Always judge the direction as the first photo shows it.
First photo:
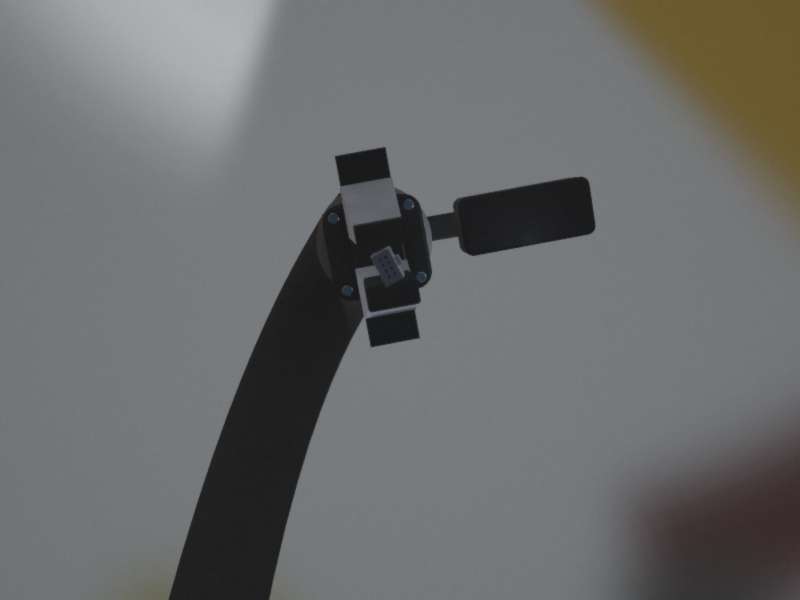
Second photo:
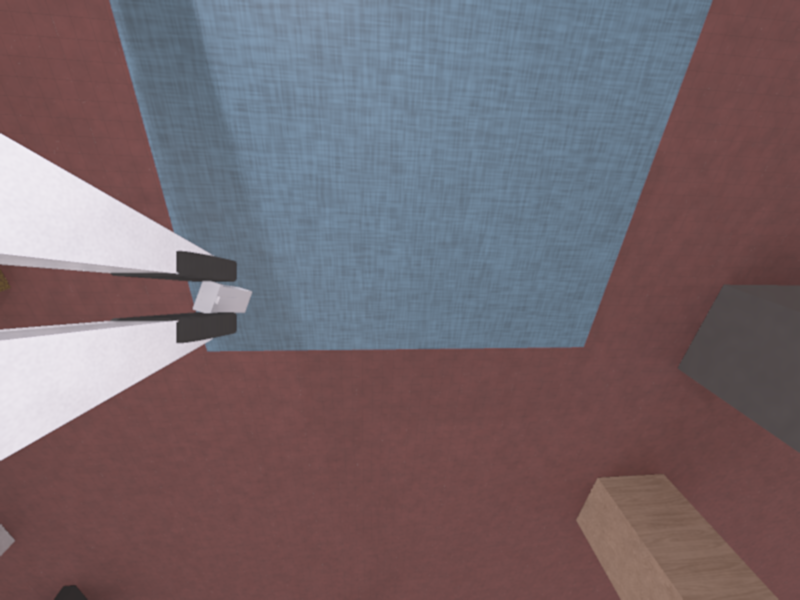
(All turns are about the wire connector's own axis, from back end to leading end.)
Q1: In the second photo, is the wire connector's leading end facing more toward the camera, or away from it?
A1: away

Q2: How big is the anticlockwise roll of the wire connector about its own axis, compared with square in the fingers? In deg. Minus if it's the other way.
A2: 17.8

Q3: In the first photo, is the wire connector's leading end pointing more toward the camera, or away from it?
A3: toward
